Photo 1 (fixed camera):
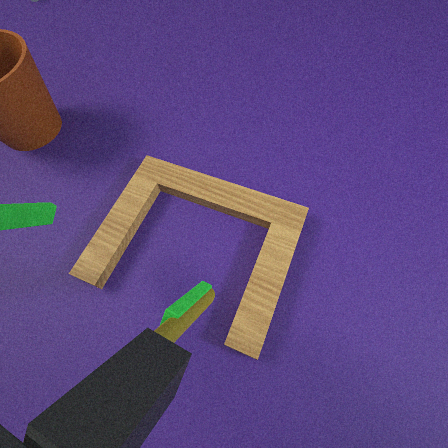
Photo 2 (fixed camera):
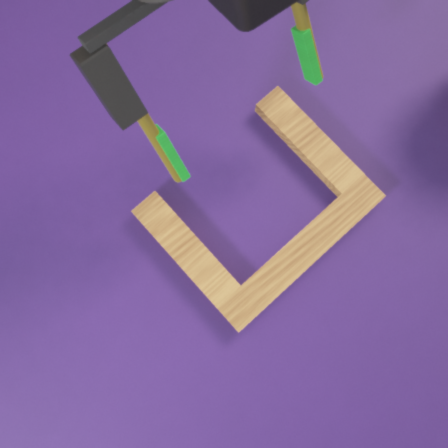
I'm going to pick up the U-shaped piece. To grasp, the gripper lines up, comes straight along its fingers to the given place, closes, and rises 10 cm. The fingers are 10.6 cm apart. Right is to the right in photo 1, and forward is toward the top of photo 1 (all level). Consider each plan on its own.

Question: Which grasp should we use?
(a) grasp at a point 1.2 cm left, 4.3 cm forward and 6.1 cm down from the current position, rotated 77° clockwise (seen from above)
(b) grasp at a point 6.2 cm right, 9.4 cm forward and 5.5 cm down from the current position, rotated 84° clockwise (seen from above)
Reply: (b)

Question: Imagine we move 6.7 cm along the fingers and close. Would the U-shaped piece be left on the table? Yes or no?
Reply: Yes

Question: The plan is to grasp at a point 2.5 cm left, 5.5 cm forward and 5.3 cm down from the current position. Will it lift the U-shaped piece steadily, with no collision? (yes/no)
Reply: yes

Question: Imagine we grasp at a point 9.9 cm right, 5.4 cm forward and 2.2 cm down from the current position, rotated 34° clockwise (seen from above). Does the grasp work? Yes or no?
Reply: No

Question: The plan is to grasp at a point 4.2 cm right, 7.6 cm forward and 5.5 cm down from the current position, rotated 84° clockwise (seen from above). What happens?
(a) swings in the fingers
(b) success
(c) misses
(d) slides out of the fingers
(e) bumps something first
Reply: b

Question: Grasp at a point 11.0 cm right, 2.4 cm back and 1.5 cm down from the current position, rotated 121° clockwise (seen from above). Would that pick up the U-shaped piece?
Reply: No.

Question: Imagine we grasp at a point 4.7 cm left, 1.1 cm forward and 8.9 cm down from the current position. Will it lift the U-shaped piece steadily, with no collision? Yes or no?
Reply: No

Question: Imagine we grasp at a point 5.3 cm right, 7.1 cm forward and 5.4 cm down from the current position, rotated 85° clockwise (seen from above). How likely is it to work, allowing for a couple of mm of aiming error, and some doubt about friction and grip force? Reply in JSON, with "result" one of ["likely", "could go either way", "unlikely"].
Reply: {"result": "likely"}
